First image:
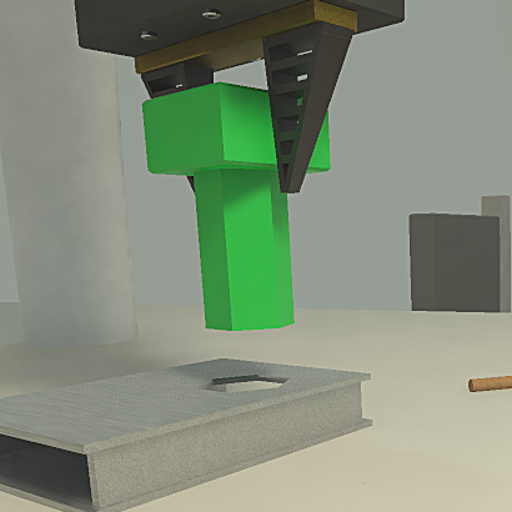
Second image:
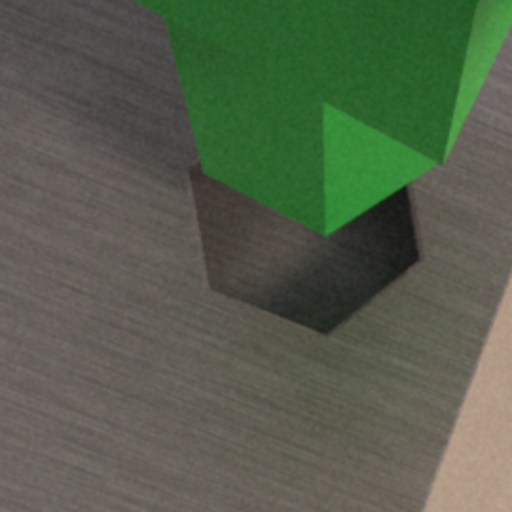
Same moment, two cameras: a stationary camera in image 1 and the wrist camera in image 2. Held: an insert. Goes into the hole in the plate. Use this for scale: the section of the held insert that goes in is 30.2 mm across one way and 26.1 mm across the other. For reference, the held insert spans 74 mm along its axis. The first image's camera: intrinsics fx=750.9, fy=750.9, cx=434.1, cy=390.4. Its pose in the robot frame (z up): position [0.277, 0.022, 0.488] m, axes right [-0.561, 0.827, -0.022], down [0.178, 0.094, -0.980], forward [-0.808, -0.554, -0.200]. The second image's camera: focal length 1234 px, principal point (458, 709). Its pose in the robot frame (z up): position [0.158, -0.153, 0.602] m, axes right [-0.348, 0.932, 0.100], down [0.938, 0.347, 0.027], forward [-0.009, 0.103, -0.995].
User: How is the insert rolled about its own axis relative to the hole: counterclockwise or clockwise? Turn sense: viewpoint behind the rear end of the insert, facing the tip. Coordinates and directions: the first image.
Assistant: clockwise
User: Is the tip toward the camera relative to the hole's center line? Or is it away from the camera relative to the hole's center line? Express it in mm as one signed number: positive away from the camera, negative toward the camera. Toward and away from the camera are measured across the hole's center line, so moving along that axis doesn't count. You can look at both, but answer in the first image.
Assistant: 3.7
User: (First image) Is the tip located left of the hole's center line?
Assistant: no
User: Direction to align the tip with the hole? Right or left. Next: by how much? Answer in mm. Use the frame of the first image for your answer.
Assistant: 3.9 mm left
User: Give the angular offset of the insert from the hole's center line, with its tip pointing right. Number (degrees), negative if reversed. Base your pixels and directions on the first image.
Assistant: 0
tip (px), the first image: (251, 325)
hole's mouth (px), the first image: (243, 383)
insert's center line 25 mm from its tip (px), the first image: (246, 252)
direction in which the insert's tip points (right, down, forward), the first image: [0.02, 0.98, 0.20]
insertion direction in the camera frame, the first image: [0.02, 0.98, 0.20]
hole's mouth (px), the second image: (304, 210)
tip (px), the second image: (315, 101)
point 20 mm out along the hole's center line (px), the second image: (300, 143)
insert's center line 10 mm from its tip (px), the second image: (313, 57)
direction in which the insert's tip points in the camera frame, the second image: [-0.10, -0.02, 0.99]
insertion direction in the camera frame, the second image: [-0.10, -0.03, 0.99]
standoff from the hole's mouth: 19.2 mm
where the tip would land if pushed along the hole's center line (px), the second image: (317, 170)
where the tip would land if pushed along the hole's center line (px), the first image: (254, 380)
